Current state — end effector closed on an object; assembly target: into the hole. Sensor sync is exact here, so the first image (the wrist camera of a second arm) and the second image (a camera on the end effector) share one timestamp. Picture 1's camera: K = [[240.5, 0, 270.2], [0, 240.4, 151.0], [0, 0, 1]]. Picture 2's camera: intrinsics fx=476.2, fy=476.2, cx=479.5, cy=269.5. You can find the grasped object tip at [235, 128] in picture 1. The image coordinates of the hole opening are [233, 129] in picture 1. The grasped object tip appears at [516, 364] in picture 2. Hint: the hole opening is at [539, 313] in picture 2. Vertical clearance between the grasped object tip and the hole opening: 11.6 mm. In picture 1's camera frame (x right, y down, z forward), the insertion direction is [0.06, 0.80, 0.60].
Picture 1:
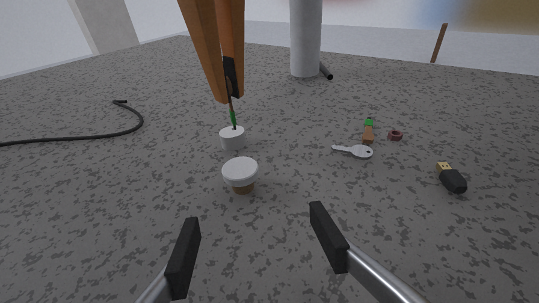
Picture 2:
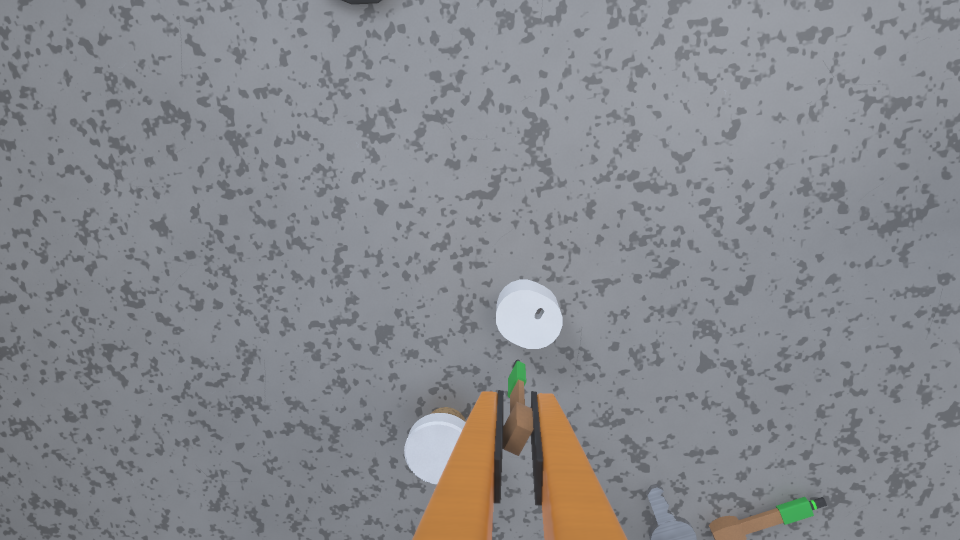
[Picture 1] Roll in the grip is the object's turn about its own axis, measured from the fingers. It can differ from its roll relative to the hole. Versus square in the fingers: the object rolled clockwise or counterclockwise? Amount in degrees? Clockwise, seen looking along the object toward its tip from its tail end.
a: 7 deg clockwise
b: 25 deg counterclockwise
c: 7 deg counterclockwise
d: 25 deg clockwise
d
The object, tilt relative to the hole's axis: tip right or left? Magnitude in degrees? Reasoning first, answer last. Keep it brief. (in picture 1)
Tip at [235, 128]
20 mm back along its center line: [231, 111]
If it were straight, that would be at [231, 111]
The difference has a component of 0.1 px left
At about 1.02 px/mm, that's 0.1 / 1.02 = 0.1 mm
Its tail end leans asin(0.1 / 20) = 0° that way
Answer: 0 deg
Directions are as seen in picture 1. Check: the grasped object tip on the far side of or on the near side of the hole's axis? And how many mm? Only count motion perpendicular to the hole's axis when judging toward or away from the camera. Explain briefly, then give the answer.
Picture 1: tip at [235, 128], hole at [233, 129]
Picture 2: tip at [516, 364], hole at [539, 313]
Let g be the gap along the axis, d the offset away from picture 1's camera, and s the offset to the right in picture 1
s ≈ 2.1 mm
In picture 1 it looks -0.1 mm out along the axis: 0.86 g + 0.51 d = -0.1
In picture 2 it looks 18.4 mm out along the axis: 0.32 g - 0.67 d + 0.67 s = 18.4
Solving: g = 11.6 mm, d = -19.8 mm
Answer: Near side, 19.8 mm
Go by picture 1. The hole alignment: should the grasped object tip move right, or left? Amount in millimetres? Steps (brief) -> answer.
Tip at [235, 128], hole at [233, 129]
Gap along the axis ≈ 11.6 mm
Pushed straight in, it lands at [236, 138]
Its miss has a component of 1.9 px right
Scale that way ≈ 0.92 px/mm
Offset = 1.9 / 0.92 = 2.1 mm
Answer: Left, 2.1 mm
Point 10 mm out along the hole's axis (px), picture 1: [231, 121]
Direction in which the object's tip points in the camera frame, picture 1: [0.07, 0.80, 0.60]
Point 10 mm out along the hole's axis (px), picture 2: [540, 321]
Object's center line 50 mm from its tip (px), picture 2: [517, 433]
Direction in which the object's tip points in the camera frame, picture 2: [0.07, -0.23, 0.97]
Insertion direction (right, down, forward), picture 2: [0.06, -0.23, 0.97]
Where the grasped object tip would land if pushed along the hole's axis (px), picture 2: [516, 353]
